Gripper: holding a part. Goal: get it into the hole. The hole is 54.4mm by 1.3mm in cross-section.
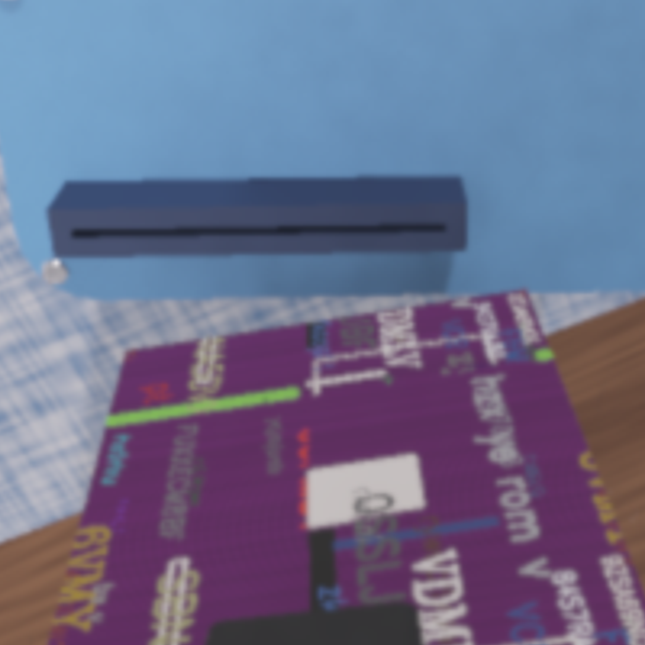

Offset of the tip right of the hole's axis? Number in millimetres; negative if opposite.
+11

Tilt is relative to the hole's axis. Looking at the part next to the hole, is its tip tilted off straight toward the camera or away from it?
Its tip is tilted off toward the camera.

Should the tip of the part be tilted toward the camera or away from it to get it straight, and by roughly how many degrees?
Away from the camera, 1.6°

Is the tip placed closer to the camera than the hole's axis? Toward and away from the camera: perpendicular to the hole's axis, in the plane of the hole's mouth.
No

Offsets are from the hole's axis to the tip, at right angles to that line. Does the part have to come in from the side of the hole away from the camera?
Yes

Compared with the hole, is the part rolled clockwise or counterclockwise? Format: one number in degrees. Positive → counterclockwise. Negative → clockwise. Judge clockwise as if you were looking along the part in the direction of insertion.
+7.3

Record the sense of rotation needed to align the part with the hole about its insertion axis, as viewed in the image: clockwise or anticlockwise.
clockwise
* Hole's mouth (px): [259, 231]
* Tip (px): [326, 321]
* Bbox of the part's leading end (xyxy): [135, 289, 516, 353]
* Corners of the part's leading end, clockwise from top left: [135, 347], [515, 289], [516, 295], [137, 353]
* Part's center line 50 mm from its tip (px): [337, 567]
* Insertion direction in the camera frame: [-0.02, -0.48, 0.88]
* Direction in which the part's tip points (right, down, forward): [-0.07, -0.51, 0.86]
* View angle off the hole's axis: 22.1 degrees
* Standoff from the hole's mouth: 19 mm
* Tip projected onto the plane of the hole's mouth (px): [329, 265]
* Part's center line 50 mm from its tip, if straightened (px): [311, 553]
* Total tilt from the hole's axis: 3.5 degrees
